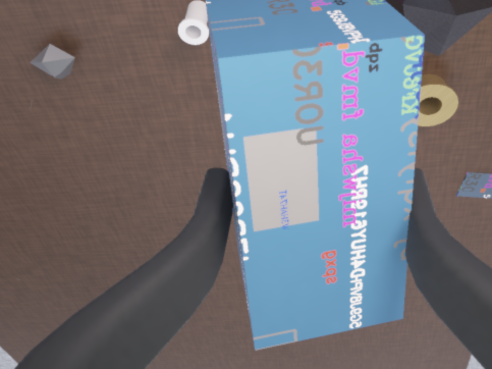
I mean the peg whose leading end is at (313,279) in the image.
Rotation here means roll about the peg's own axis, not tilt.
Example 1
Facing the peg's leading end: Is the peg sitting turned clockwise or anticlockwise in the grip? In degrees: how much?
13.2° clockwise
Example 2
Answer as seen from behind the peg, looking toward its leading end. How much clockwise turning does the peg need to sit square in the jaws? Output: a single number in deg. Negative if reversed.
13.2
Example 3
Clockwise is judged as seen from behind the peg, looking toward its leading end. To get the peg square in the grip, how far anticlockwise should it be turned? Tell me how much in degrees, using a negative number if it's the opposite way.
-13.2
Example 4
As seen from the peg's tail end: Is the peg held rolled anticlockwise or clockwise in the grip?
anticlockwise
